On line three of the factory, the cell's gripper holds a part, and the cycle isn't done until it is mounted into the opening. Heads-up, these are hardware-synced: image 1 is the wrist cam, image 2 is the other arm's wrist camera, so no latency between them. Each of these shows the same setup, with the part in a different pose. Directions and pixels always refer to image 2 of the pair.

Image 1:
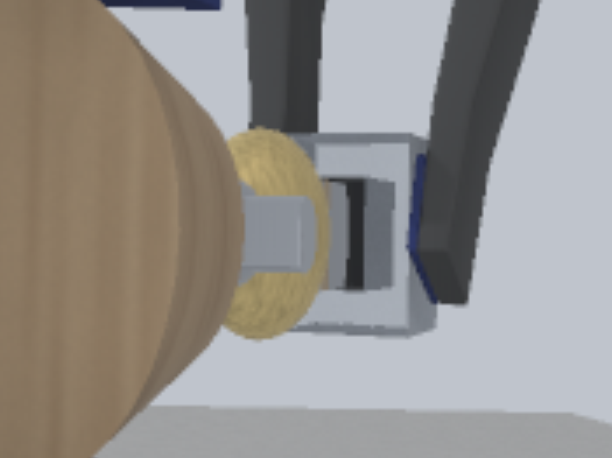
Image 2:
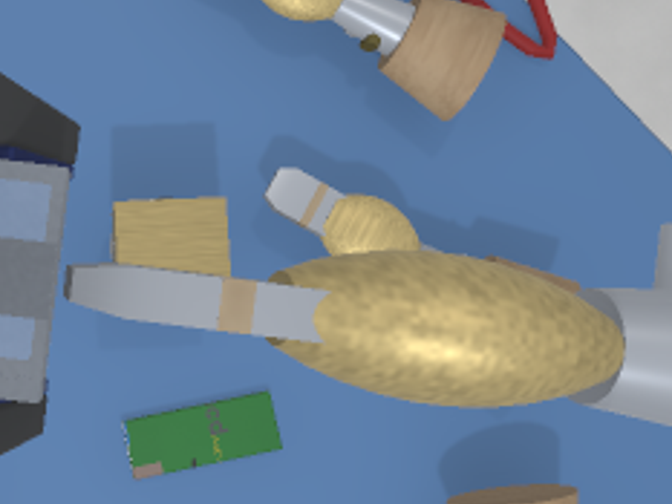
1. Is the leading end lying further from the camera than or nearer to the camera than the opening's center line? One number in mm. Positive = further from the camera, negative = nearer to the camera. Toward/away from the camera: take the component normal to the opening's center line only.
+0.4
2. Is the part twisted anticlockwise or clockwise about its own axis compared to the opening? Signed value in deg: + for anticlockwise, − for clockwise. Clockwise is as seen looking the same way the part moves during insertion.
0
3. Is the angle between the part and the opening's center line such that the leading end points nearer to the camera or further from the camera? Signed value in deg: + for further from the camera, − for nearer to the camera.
0

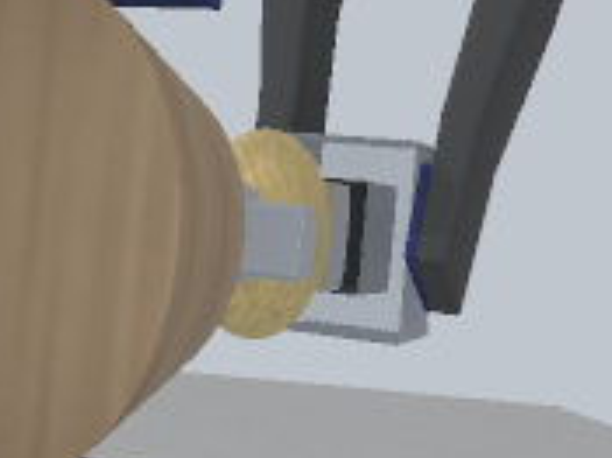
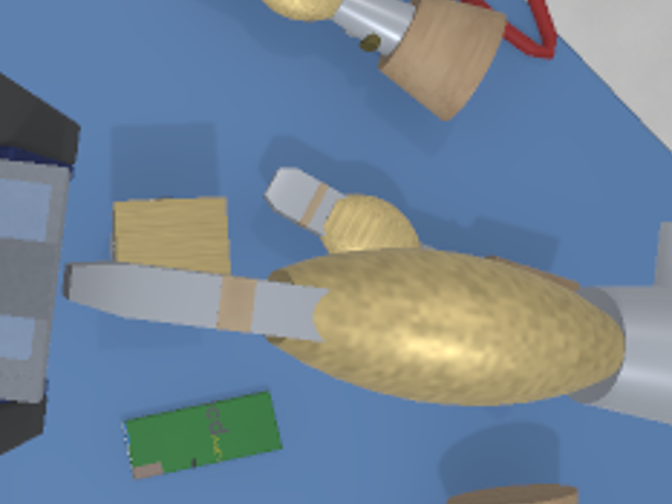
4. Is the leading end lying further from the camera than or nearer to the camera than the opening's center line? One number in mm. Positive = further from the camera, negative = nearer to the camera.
0.0
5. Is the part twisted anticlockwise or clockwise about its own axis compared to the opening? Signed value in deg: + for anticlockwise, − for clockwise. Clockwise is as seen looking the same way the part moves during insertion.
0
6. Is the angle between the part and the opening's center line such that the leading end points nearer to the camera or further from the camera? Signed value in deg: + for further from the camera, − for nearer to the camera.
0

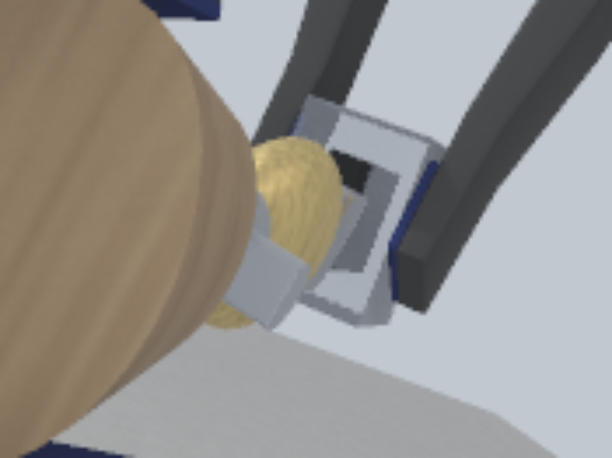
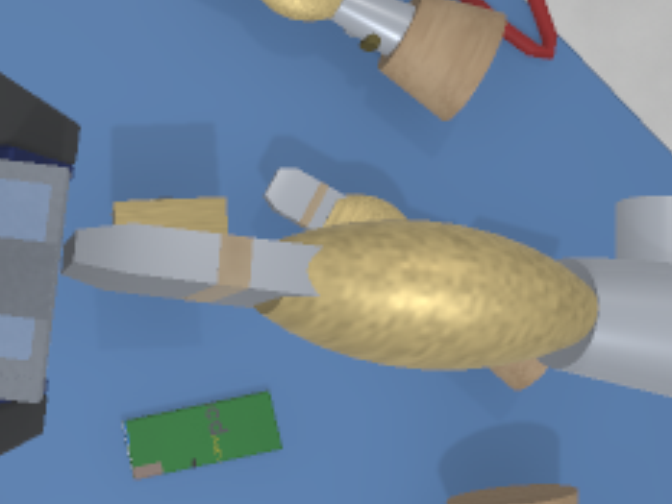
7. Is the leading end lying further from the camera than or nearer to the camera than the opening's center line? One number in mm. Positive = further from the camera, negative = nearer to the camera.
+3.6
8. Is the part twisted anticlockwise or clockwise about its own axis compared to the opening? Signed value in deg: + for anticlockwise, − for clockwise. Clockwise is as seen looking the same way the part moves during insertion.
-9
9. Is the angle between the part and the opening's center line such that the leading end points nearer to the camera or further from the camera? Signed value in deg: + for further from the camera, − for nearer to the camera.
-2

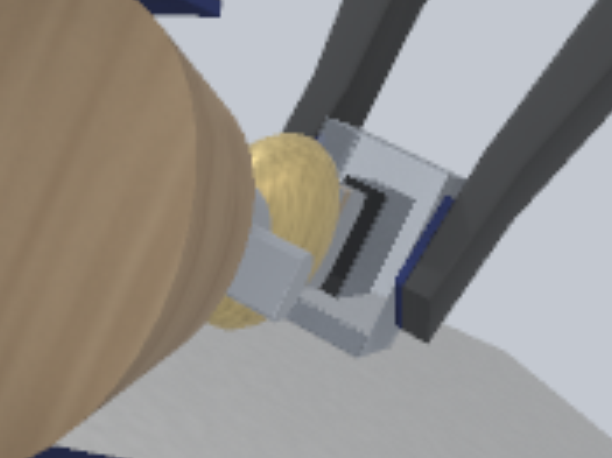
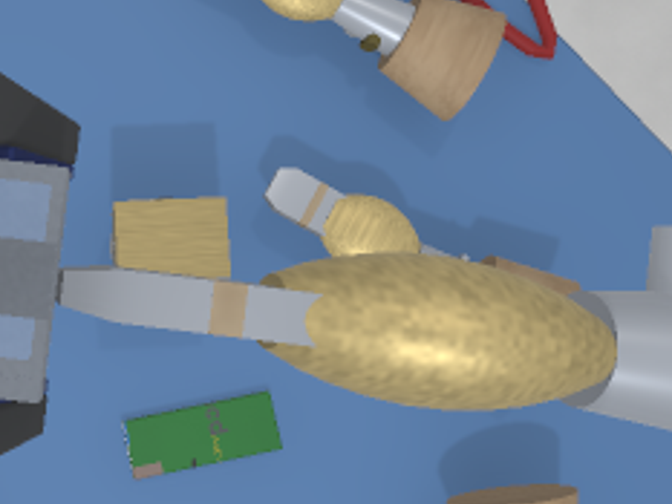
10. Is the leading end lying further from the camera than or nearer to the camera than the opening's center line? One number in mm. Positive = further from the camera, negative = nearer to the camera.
-0.3
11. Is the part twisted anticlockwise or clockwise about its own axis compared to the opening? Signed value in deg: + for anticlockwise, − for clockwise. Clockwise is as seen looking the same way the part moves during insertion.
0
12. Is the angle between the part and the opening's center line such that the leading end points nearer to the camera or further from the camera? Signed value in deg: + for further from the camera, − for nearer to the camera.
0
